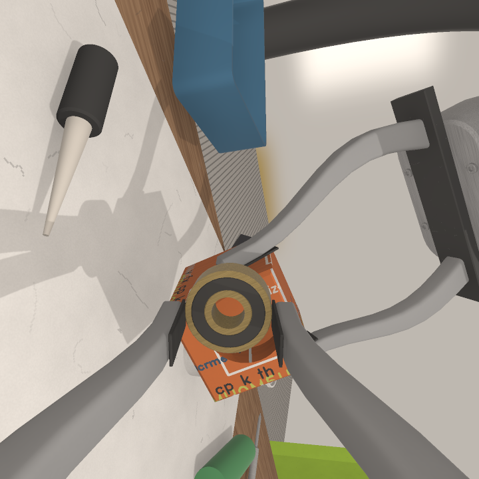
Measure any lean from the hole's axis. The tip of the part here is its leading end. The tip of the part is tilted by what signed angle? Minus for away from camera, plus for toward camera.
-5°
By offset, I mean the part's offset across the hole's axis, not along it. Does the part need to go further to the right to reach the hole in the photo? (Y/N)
Y
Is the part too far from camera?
No
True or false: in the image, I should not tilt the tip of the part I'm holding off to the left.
False
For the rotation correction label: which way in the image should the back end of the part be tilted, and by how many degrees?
Right, 3°
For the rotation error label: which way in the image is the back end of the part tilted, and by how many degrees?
Left, 3°
